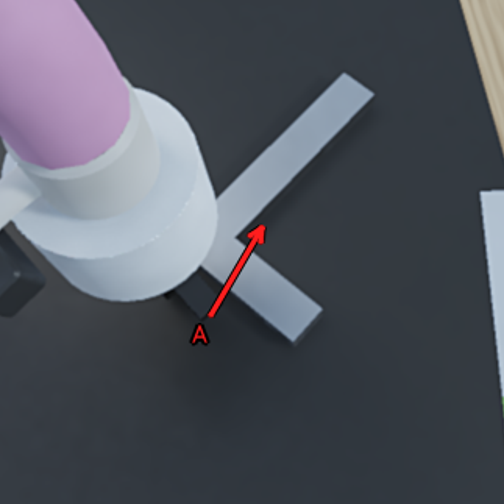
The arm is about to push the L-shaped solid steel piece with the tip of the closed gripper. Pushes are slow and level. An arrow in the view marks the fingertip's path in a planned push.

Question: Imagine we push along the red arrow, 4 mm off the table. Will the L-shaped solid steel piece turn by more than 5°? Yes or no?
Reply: No

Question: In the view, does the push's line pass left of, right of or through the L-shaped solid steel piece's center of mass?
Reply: Through it

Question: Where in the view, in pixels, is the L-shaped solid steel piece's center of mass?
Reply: (274, 205)

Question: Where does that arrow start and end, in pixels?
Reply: From (210, 315) to (261, 227)
